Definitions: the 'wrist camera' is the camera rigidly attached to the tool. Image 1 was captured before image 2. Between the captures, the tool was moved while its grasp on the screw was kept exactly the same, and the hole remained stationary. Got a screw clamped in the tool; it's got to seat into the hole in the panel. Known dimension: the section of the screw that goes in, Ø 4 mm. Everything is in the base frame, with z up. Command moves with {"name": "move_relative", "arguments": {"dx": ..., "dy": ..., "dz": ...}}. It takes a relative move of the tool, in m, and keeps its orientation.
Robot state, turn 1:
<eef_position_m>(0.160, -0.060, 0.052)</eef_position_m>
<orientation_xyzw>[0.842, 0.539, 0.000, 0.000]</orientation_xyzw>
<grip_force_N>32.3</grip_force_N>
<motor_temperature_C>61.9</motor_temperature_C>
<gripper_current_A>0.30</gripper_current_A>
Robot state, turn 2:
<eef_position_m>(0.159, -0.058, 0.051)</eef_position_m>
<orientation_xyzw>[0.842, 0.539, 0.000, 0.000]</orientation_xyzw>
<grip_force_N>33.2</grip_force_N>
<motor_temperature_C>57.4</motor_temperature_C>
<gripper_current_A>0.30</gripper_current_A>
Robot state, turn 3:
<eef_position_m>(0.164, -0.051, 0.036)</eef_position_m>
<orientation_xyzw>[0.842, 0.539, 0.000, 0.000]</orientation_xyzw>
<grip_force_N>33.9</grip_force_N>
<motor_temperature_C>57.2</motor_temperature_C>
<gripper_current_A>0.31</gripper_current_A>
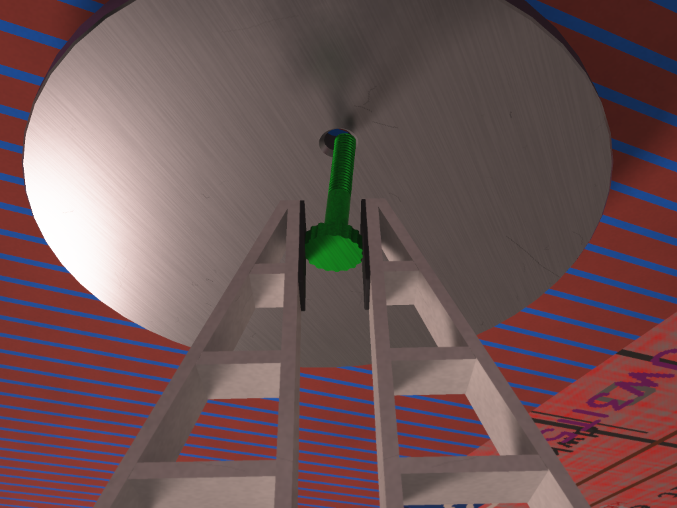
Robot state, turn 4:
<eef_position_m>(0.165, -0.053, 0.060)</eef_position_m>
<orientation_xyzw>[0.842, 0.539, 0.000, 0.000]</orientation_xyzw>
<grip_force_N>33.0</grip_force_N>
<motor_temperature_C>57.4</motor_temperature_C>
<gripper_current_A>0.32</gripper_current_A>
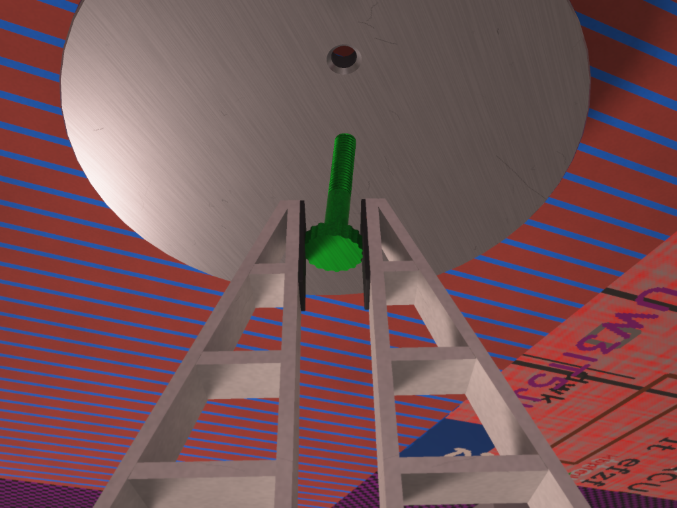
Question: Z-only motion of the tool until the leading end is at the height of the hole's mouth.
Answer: {"name": "move_relative", "arguments": {"dx": 0.000, "dy": 0.000, "dz": -0.026}}

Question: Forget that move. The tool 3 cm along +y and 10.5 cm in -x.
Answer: {"name": "move_relative", "arguments": {"dx": -0.105, "dy": 0.030, "dz": 0.000}}

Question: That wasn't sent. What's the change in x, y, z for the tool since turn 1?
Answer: (0.005, 0.007, 0.008)

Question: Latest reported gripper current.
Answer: 0.32 A
